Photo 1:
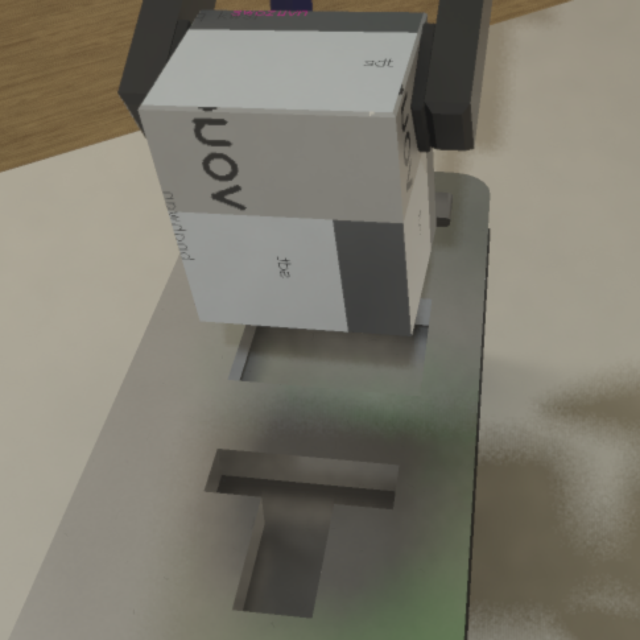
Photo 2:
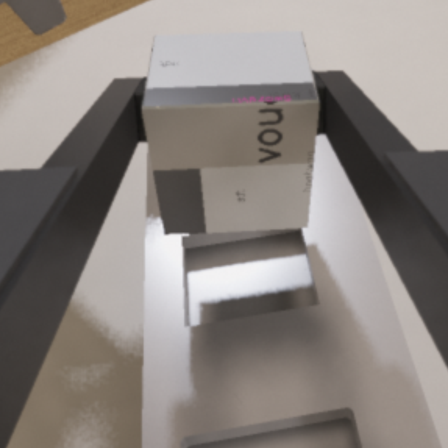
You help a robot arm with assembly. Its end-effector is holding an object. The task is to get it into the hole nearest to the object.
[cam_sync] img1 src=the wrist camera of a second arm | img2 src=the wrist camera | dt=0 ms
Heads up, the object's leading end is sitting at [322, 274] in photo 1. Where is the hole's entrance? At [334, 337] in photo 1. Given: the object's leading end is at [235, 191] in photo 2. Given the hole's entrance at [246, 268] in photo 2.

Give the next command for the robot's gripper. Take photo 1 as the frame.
Tilt the object's back end 5° right and 3° away from the camera, pivoting on its leading end. Turn it 4° counterclockwise, as seen from its back end. Shift the object 0.0019 m right and 0.0107 m away from the camera. Then slide it straight in.
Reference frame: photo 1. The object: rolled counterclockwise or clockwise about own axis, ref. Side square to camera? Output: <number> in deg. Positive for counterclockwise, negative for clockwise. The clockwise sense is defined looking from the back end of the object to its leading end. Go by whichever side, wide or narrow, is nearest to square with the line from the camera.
-18
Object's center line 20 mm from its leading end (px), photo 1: [309, 187]
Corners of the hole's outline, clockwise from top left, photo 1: [258, 285], [431, 299], [420, 396], [227, 379]
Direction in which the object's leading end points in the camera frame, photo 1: [0.08, 0.67, 0.74]
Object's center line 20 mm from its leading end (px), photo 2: [233, 140]
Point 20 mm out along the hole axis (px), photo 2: [240, 231]
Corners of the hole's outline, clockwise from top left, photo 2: [181, 235], [299, 217], [319, 304], [184, 327]
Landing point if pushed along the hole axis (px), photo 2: [242, 239]
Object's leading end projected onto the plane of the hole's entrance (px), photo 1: [326, 371]
